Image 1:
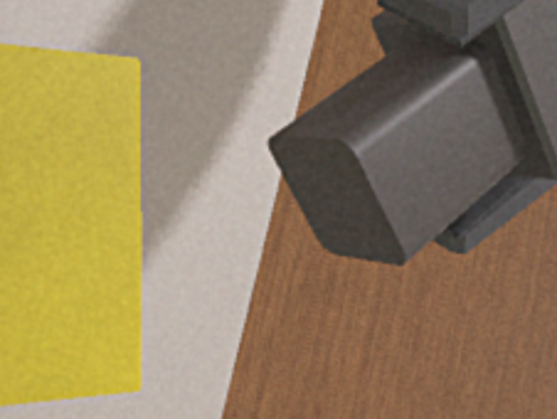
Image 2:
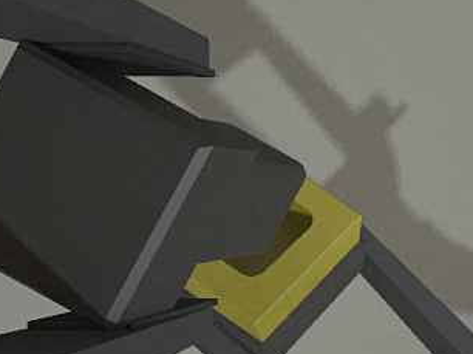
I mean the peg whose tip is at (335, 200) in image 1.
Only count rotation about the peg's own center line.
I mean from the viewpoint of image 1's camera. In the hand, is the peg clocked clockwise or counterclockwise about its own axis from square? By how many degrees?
Counterclockwise, 29°
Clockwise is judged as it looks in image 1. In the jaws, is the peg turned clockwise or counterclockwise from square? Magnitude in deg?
Counterclockwise, 29°
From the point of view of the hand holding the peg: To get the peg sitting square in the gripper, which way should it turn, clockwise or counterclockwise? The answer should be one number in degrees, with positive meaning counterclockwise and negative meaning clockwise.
29
